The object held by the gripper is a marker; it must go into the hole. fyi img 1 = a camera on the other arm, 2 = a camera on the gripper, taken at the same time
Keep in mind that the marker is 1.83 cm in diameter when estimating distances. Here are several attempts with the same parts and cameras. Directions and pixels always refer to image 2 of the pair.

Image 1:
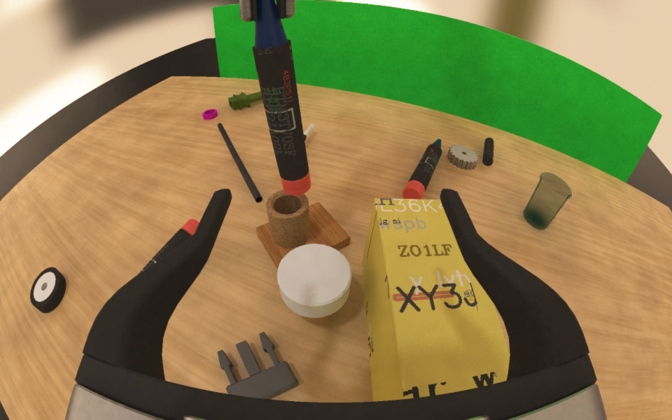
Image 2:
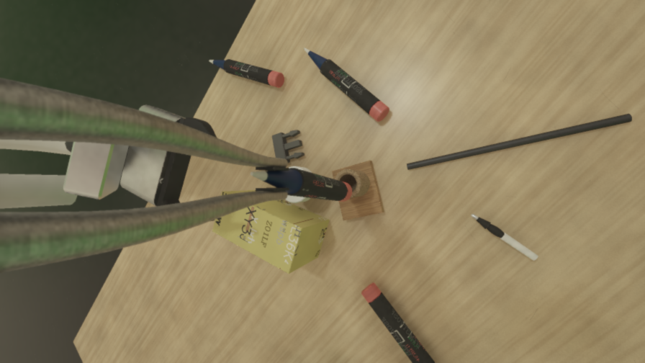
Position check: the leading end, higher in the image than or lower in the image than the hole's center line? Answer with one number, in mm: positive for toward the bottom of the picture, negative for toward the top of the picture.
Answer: 7.7

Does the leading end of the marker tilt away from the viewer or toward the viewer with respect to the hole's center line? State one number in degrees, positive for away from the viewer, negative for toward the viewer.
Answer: 0.0

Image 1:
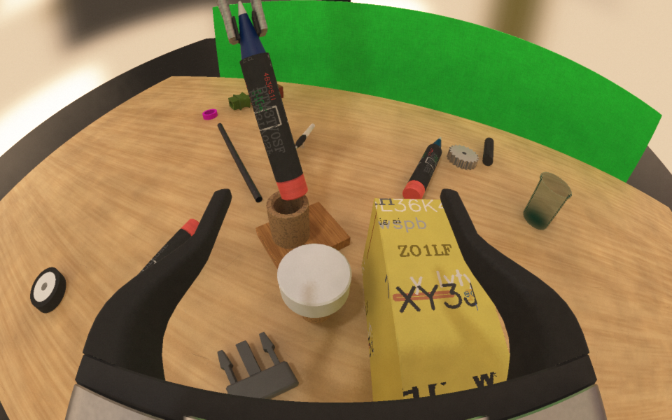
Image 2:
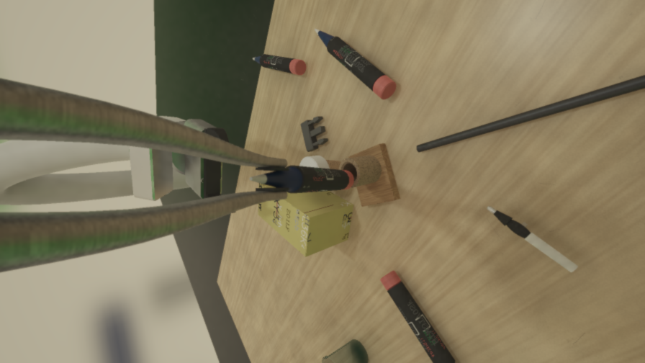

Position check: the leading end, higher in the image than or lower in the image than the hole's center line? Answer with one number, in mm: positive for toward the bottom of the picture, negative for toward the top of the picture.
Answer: 5.7

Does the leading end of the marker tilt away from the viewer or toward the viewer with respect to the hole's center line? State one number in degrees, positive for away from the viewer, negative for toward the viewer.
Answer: 24.8
